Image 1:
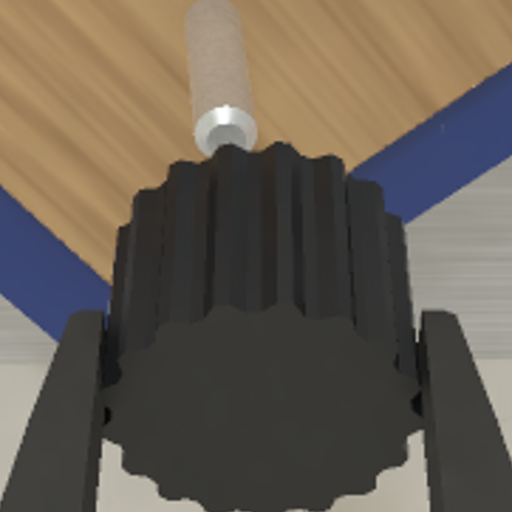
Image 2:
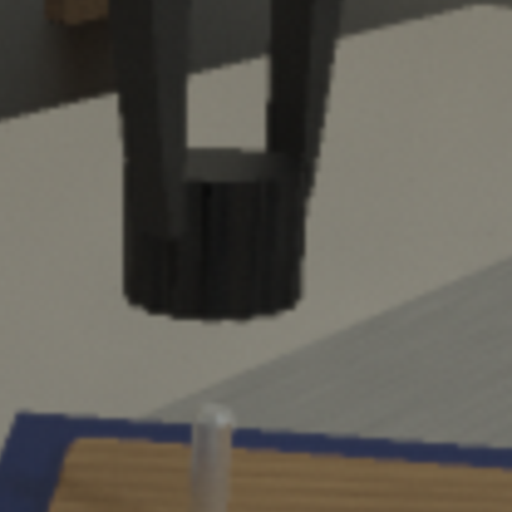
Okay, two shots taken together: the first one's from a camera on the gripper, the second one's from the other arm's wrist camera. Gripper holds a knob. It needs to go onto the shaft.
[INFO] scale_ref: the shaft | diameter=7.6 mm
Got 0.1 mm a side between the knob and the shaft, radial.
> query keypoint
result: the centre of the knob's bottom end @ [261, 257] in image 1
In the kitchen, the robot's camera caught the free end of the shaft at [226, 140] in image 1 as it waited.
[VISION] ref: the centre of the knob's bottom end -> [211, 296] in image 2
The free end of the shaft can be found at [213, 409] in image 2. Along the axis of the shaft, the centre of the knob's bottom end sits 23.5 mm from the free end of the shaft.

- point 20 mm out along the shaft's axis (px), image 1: [238, 238]
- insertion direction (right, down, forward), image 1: [-0.08, -0.63, 0.77]
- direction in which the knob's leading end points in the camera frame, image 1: [0.00, -0.71, 0.70]
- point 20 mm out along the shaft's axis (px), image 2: [219, 310]
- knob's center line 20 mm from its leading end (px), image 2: [215, 182]
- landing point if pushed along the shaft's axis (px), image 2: [204, 412]
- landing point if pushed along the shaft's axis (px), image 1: [245, 140]

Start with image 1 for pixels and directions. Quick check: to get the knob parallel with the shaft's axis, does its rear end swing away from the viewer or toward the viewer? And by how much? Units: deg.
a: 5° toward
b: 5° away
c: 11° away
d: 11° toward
a

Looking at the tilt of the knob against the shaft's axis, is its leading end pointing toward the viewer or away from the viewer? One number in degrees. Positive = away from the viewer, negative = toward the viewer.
-5

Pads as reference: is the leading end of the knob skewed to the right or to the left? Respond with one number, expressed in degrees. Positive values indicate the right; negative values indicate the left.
0
